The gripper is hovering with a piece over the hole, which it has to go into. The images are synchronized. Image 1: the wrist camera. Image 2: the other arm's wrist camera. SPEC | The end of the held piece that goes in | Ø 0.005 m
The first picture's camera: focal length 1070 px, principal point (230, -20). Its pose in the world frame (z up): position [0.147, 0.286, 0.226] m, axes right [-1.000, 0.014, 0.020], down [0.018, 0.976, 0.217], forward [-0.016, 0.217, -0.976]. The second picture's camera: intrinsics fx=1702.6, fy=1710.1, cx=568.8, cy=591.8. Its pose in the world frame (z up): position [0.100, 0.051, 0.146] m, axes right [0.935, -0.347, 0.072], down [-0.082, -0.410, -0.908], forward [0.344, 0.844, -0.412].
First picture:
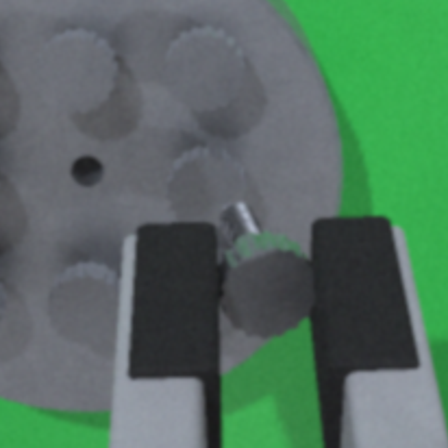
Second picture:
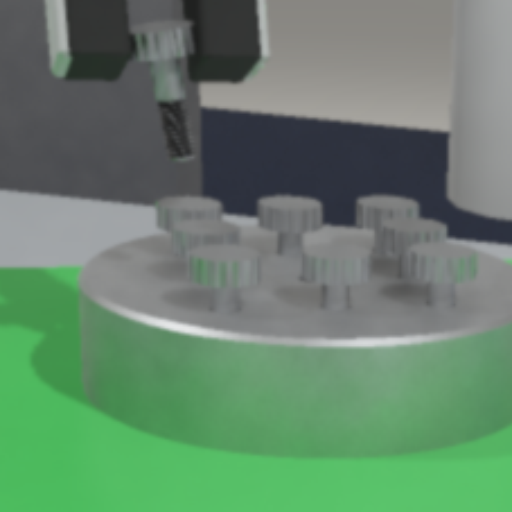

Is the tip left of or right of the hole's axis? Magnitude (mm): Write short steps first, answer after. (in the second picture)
Tip at (182, 157), hole at (311, 278)
Gap along the axis ≈ 21.9 mm
Pushed straight in, it lands at (184, 283)
Its miss has a component of 126.9 px left
Scale that way ≈ 5.67 px/mm
Offset = 126.9 / 5.67 = 22.4 mm
Answer: left, 22.4 mm
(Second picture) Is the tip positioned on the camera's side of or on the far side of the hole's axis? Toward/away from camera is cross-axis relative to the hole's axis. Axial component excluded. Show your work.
The second picture: tip at (182, 157), hole at (311, 278)
The first picture: tip at (235, 217), hole at (87, 171)
Let g be the gap along the axis, d the offset away from the second picture's camera, and s the offset to the right in the second picture
s ≈ -22.4 mm
In the second picture it looks 19.5 mm out along the axis: 0.97 g + 0.25 d + 0.01 s = 19.5
In the first picture it looks 0.9 mm out along the axis: 0.4 g + 0.91 d + 0.11 s = 0.9
Solving: g = 21.9 mm, d = -5.9 mm
Answer: camera's side
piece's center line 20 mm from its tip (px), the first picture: (267, 287)
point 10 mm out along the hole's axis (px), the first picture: (79, 197)
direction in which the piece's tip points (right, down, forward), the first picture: [-0.18, -0.21, 0.96]
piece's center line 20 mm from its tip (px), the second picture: (159, 36)
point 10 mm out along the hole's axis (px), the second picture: (312, 223)
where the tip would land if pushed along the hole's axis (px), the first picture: (232, 157)
